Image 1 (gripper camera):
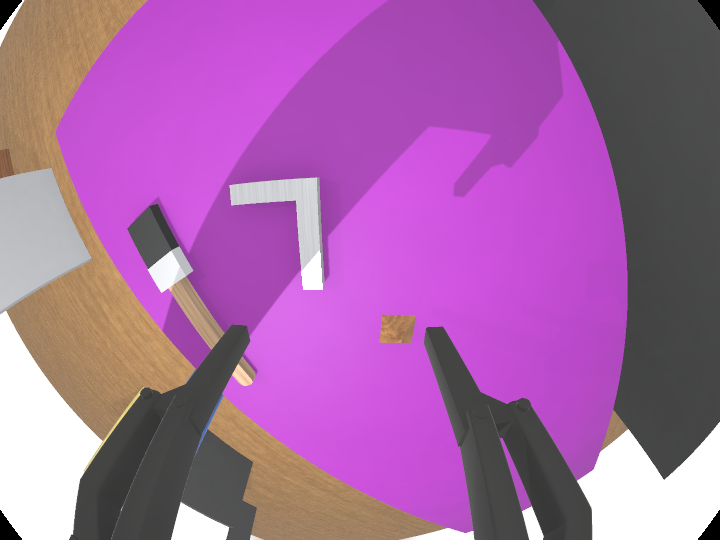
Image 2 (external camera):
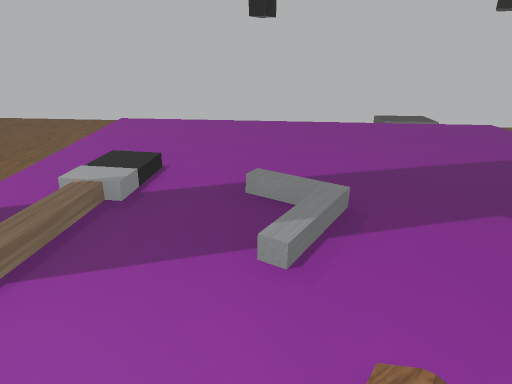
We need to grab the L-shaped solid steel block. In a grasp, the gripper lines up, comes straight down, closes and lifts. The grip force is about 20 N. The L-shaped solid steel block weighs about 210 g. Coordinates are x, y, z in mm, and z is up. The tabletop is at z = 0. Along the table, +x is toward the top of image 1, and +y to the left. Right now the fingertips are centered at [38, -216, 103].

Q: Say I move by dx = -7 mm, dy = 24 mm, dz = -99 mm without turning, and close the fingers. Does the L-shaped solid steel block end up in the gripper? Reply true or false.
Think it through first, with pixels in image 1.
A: Open fingertips: [265, 271] and [364, 271]
Their height above the table: 4 mm
Way in: clear.
The fingers overlap it by 9 mm from their tips.
Width at the pads: 15 mm
Once gripped, the pads press on it head-on.
Weight: about 210 g
Center of mass: [292, 217], 44 mm horizontally from the middle of where it's gripped
The pads can hold that.
Answer: true
